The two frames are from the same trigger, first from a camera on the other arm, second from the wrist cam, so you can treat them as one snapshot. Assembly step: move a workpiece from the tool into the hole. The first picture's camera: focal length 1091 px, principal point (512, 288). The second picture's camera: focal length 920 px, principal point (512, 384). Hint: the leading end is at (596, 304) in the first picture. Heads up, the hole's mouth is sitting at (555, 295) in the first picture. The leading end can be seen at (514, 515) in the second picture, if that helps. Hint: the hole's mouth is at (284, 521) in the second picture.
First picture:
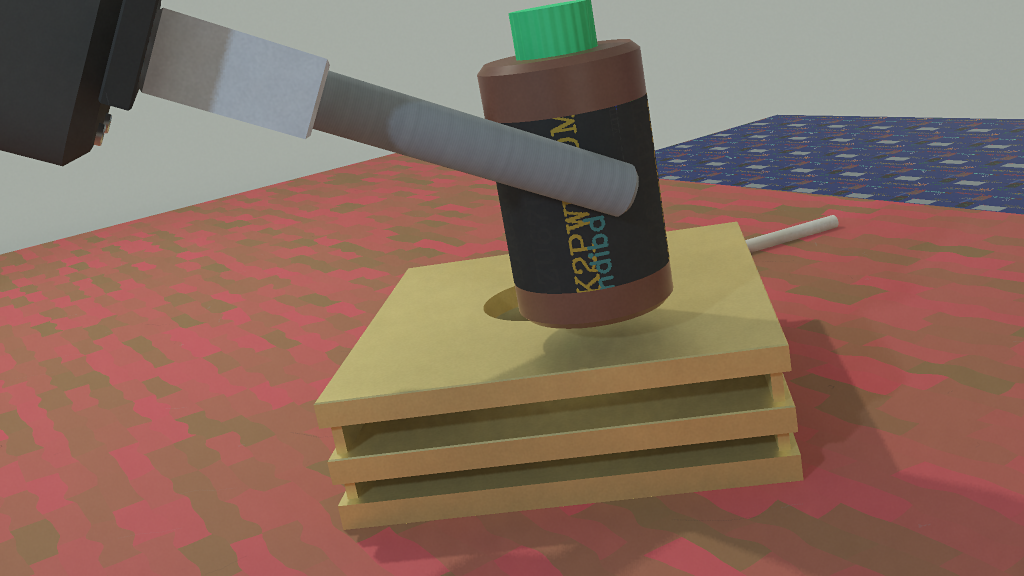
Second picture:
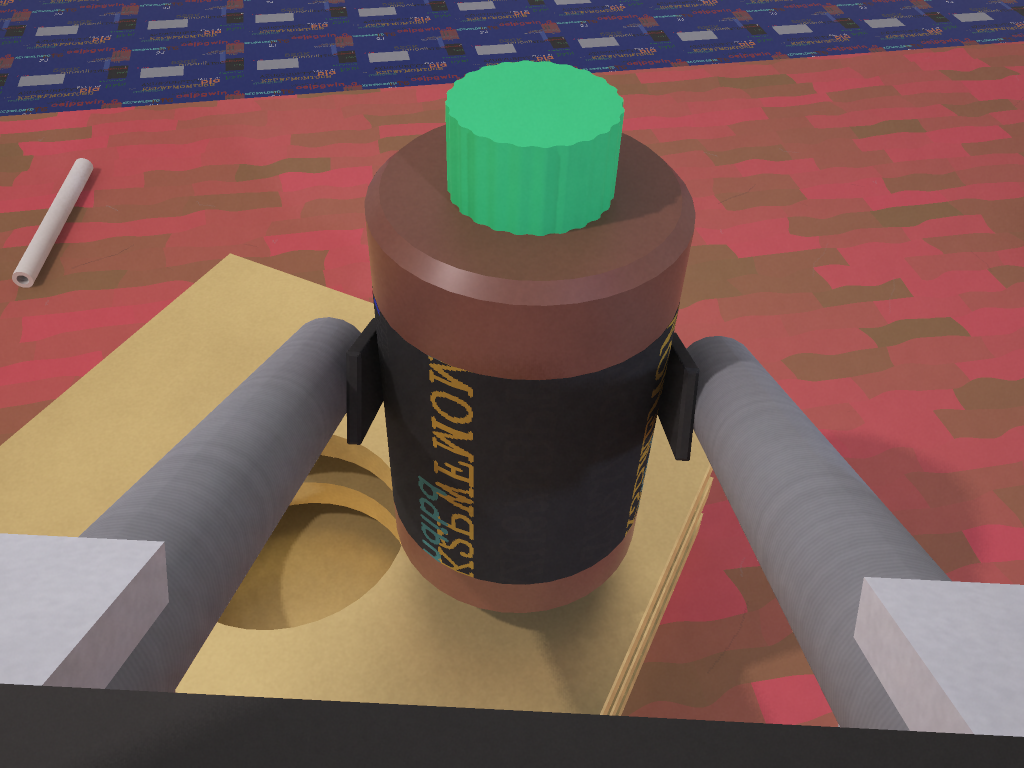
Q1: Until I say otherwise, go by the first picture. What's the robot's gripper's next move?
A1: Shift the workpiece 11.8 mm left and 42.4 mm to the far side. Then push it straight in.
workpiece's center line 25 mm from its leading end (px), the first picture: (583, 217)
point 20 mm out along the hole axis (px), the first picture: (545, 235)
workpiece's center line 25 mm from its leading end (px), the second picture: (519, 421)
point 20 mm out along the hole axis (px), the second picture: (268, 452)
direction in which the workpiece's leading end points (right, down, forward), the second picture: [-0.03, 0.71, 0.70]
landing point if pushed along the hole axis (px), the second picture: (513, 541)
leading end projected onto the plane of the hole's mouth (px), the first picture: (601, 332)
